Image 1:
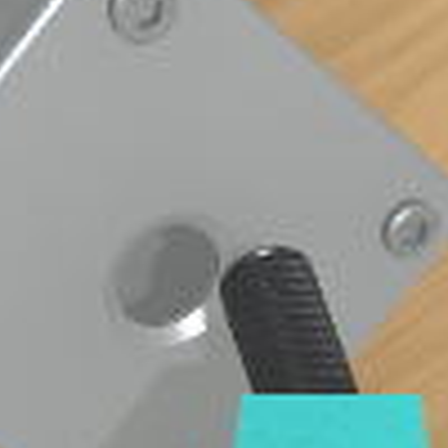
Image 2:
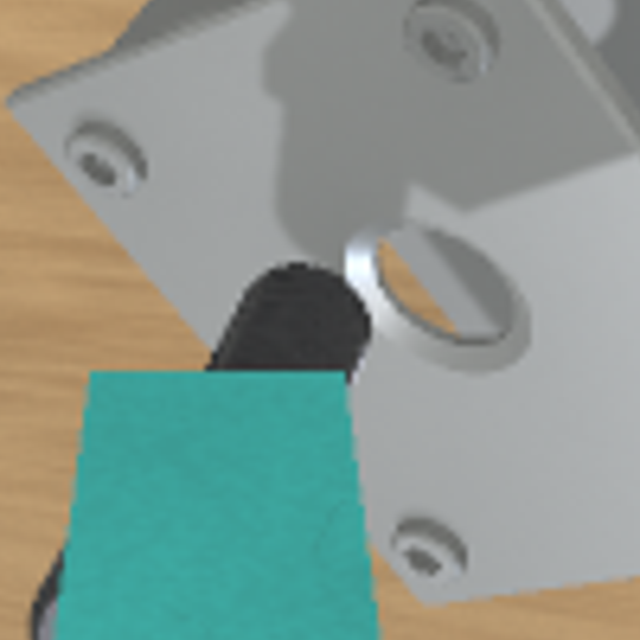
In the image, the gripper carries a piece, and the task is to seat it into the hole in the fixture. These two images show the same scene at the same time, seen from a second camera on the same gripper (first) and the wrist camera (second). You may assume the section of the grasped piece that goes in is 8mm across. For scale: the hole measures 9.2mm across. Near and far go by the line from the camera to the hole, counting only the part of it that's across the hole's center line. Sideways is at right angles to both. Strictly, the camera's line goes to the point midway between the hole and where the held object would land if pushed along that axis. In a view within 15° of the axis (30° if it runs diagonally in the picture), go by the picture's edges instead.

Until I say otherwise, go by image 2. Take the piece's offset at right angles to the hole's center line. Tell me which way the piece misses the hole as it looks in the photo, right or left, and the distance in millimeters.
Left, 5.5 millimeters

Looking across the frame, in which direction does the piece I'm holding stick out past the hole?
To the left.

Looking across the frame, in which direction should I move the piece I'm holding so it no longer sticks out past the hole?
To the right.

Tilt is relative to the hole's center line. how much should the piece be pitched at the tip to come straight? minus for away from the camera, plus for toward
+19°

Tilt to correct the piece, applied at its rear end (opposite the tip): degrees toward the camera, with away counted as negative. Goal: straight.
-19°

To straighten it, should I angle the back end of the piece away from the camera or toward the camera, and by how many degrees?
Away from the camera, 19 degrees

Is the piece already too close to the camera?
No

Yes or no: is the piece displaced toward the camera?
No

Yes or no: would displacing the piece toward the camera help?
Yes

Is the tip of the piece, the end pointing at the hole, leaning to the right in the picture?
No

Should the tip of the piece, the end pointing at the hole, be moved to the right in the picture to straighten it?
Yes

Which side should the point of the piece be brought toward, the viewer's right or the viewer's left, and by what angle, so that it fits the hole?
The viewer's right, 6°
